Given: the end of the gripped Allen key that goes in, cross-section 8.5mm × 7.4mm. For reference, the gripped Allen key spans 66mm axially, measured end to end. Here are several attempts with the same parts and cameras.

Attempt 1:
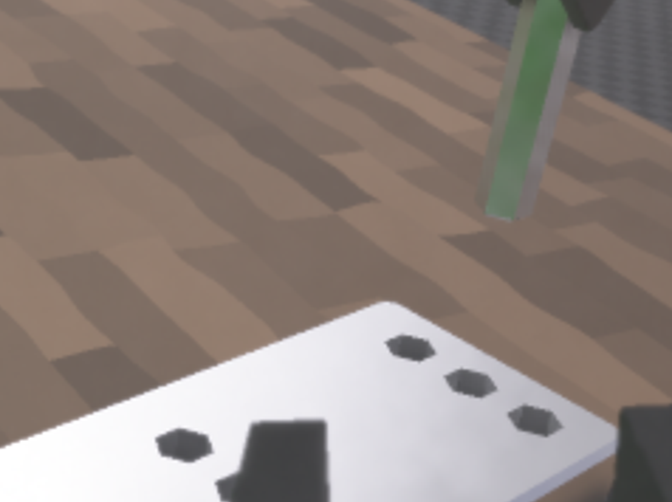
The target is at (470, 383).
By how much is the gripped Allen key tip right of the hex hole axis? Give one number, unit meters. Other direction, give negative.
-0.001

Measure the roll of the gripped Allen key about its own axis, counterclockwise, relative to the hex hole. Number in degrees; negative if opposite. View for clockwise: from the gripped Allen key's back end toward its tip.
0

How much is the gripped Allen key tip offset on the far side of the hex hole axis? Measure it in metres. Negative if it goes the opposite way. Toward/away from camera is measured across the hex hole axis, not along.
0.000

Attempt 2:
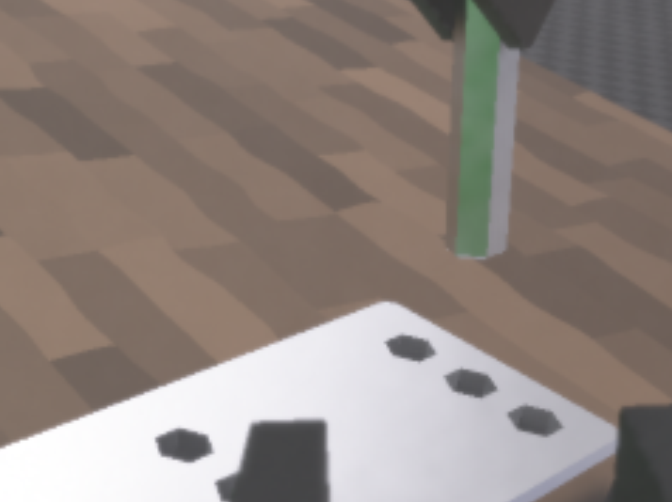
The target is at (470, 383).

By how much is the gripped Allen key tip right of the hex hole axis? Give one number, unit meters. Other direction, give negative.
-0.004

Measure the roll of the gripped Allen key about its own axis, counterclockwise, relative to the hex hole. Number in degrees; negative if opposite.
0

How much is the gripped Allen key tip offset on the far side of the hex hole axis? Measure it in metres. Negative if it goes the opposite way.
-0.011

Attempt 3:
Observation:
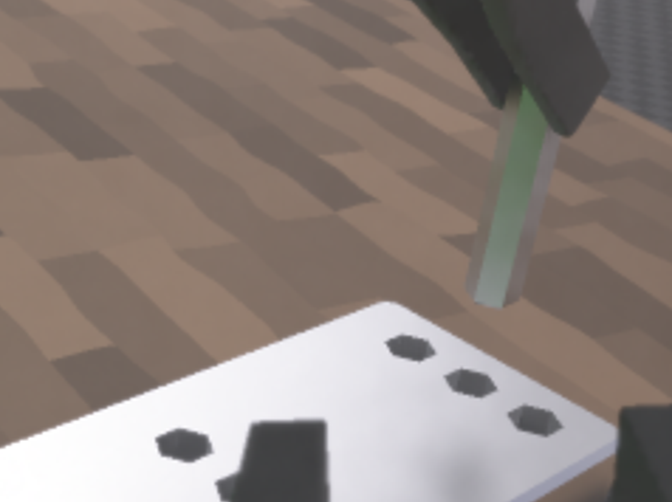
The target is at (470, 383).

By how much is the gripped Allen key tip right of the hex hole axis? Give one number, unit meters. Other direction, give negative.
0.000

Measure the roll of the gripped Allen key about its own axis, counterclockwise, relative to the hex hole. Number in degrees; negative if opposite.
1

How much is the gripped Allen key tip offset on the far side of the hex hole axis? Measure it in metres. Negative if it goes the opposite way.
0.000

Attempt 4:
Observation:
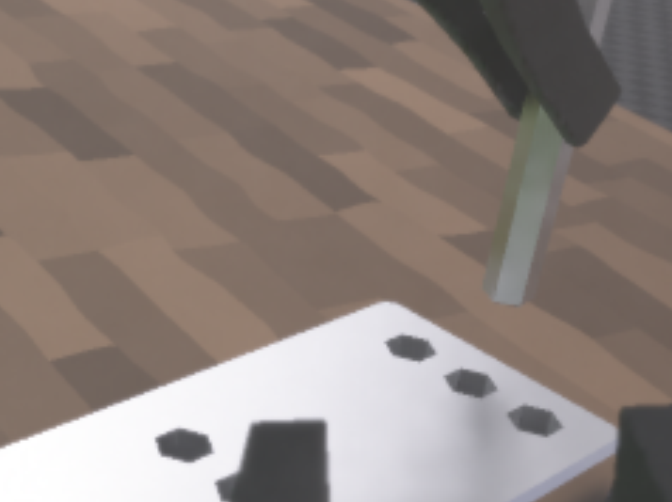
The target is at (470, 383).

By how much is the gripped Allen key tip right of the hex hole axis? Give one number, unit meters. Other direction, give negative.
0.002

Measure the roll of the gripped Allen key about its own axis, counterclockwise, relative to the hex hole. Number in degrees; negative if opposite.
5

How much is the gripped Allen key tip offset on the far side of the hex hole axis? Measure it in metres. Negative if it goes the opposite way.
0.012

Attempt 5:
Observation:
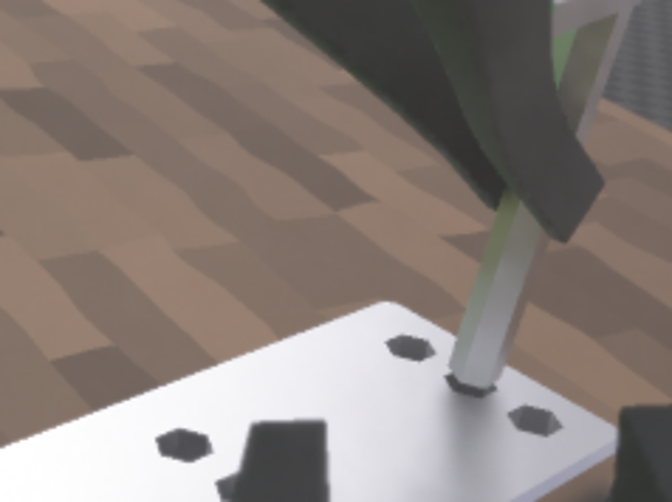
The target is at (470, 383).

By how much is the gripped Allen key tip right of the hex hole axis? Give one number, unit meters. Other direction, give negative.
0.000

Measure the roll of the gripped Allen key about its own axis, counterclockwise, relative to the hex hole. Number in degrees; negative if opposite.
8

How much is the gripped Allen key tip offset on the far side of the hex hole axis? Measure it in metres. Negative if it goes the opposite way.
0.000

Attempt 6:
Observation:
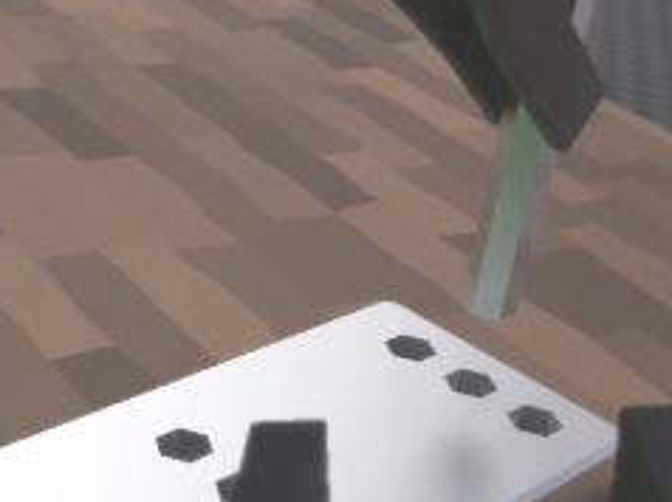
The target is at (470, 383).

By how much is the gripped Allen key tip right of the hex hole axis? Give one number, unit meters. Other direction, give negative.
0.000

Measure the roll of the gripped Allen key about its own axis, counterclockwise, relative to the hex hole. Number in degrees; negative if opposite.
0

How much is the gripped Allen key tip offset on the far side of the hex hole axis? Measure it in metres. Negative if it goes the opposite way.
0.000

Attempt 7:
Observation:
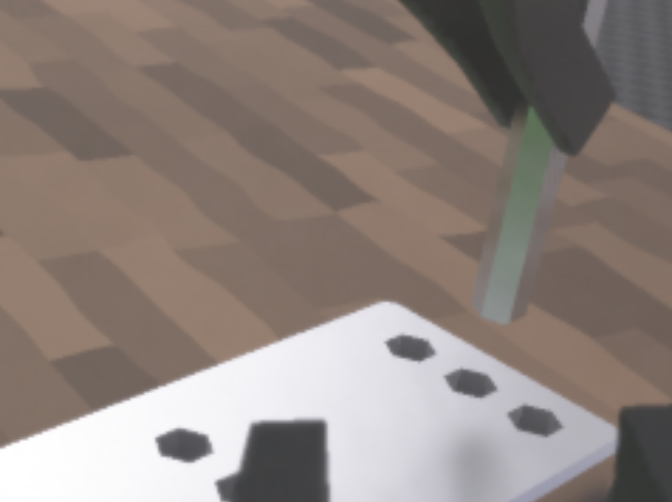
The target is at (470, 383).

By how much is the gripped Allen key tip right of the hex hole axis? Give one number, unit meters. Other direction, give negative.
0.001

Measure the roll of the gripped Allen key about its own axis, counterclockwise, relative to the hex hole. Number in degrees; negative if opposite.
0

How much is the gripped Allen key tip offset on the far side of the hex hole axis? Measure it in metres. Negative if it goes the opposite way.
0.001

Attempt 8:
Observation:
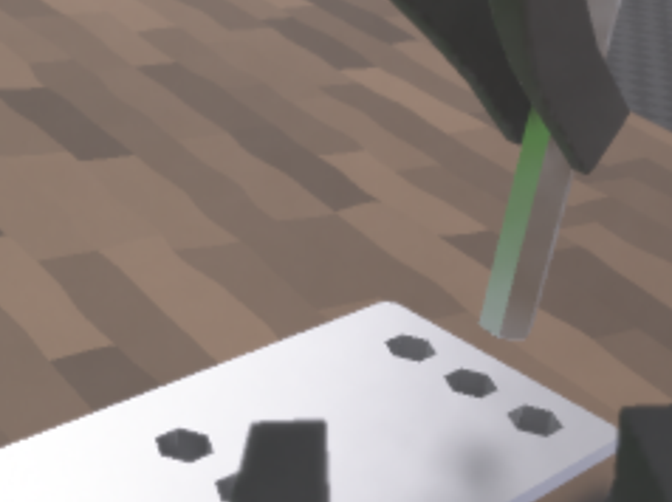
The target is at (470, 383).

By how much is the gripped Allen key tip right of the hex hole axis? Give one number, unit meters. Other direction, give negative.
0.003

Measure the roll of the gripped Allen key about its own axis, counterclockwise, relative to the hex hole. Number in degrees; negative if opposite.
23

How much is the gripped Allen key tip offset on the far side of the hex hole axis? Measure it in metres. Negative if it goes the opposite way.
-0.002
